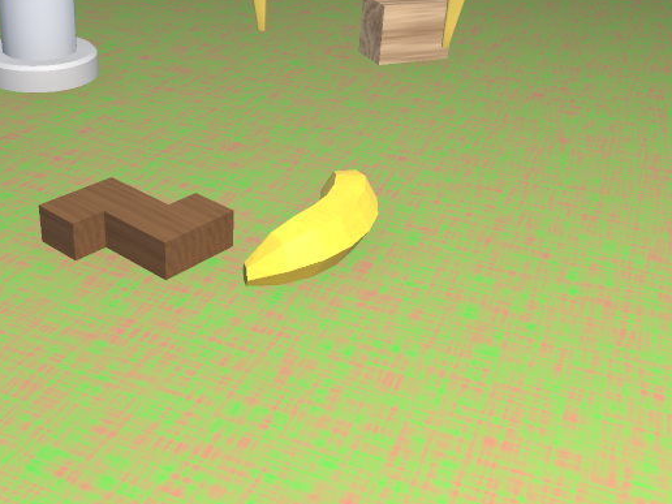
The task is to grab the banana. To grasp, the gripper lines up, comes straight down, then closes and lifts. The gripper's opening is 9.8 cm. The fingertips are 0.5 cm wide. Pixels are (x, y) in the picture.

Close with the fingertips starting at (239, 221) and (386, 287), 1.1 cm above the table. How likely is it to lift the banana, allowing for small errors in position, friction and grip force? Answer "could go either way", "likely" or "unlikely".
likely
